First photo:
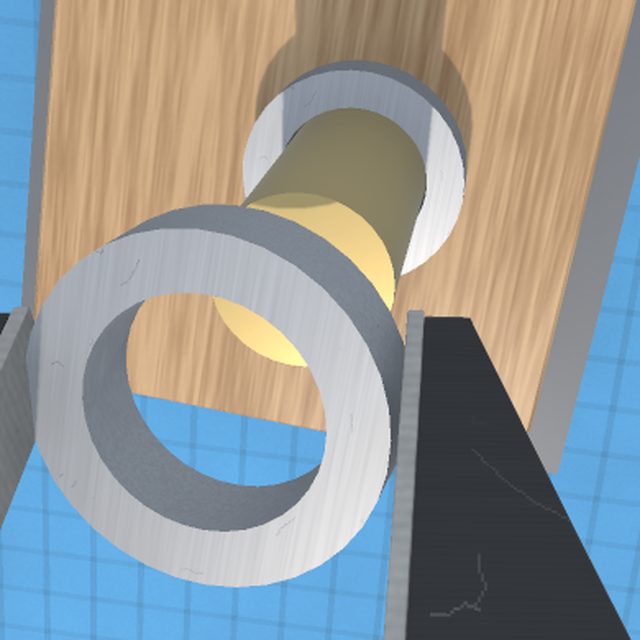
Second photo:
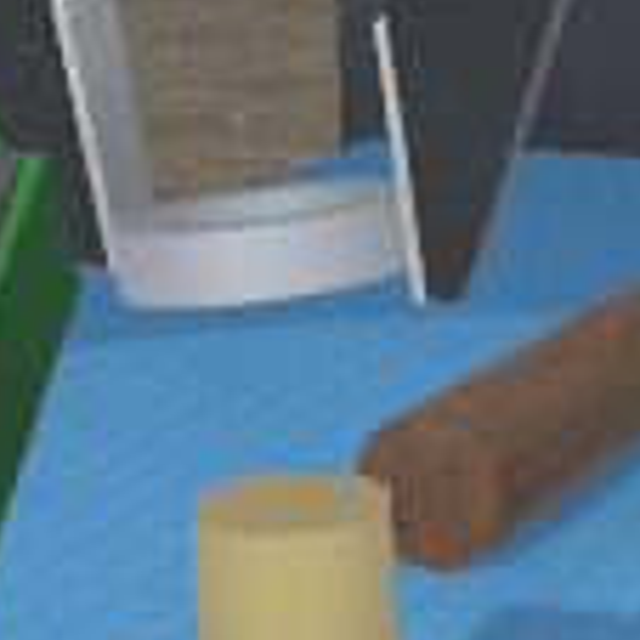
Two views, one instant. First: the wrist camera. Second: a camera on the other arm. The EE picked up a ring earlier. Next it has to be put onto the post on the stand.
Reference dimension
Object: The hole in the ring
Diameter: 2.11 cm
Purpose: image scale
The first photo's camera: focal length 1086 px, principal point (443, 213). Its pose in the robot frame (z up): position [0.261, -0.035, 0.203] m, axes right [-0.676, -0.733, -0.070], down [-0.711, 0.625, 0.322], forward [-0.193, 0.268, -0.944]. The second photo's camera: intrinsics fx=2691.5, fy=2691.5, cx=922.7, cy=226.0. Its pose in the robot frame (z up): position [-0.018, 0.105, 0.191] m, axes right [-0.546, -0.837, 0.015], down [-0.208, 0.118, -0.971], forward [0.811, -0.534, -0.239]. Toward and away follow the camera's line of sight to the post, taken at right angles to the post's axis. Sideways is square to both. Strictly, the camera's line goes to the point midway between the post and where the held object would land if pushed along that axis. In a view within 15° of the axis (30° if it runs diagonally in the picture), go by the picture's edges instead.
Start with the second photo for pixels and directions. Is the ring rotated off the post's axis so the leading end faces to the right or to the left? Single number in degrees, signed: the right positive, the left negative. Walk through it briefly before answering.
Leading end at (277, 276)
10 mm back along its center line: (263, 181)
If it were straight, that would be at (273, 182)
The difference has a component of 10.1 px to the left
At about 9.97 px/mm, that's 10.1 / 9.97 = 1.0 mm
Its back end leans asin(1.0 / 10) = 6° that way, so its leading end points to the right
So: 6
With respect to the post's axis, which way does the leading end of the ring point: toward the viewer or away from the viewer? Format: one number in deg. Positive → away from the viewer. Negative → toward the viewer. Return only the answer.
-6
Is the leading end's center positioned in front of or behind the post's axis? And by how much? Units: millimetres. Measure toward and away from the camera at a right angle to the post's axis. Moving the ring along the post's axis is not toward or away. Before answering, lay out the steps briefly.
The second photo: leading end at (277, 276), post at (292, 501)
The first photo: leading end at (237, 377), post at (301, 281)
Let g be the gap along the axis, d the offset away from the second photo's camera, and s the offset to the right in the second photo
s ≈ -0.5 mm
In the second photo it looks 23.3 mm out along the axis: 0.94 g + 0.33 d = 23.3
In the first photo it looks -1.2 mm across the axis (right is positive): -0.77 d + 0.64 s = -1.2
Solving: g = 24.4 mm, d = 1.1 mm
So: Behind, 1.1 mm
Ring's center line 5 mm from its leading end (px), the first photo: (214, 402)
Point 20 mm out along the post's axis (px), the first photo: (259, 365)
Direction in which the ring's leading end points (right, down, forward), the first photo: [0.20, -0.26, 0.94]
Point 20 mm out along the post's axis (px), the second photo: (284, 319)
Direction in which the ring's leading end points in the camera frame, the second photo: [0.11, 0.98, 0.16]
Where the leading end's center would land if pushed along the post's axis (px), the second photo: (287, 498)
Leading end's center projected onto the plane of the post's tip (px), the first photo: (292, 273)
